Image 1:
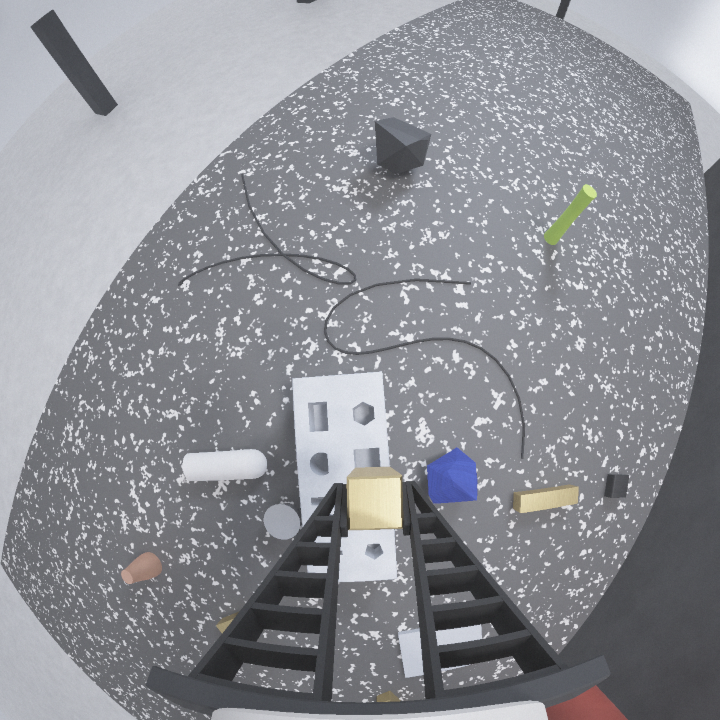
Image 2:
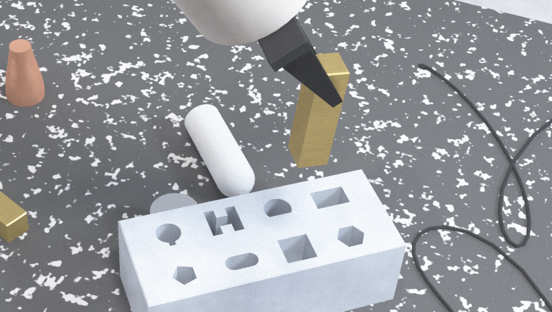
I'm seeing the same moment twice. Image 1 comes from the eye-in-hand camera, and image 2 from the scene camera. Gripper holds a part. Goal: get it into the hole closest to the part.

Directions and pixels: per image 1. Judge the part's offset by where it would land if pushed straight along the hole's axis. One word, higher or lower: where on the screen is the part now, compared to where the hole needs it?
lower

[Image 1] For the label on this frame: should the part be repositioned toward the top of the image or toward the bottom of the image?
Top

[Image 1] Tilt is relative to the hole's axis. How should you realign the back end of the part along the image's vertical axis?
Tilt it down

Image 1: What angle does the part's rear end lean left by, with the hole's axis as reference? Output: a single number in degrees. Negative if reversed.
-1

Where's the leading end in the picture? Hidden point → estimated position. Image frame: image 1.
(372, 483)

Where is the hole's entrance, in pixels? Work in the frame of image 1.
(367, 461)

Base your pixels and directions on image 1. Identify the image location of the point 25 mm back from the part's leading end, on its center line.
(373, 489)

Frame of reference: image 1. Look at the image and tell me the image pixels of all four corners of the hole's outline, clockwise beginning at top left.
(353, 449), (379, 447), (381, 472), (355, 474)

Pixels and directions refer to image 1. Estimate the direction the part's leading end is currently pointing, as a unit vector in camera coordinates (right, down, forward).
[0.03, 0.27, 0.96]

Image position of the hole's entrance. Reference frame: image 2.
(297, 248)

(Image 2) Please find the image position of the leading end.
(307, 156)

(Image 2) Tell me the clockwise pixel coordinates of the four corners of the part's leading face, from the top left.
(289, 148), (315, 145), (325, 164), (298, 167)

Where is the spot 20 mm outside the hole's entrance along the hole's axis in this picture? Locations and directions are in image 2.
(300, 225)

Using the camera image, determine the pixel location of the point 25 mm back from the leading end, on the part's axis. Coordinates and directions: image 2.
(315, 121)

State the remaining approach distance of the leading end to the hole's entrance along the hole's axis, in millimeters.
80.2 mm

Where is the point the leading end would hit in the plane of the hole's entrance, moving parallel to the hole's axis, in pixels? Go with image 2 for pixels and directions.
(293, 254)

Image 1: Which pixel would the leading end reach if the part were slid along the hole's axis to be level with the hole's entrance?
(372, 465)
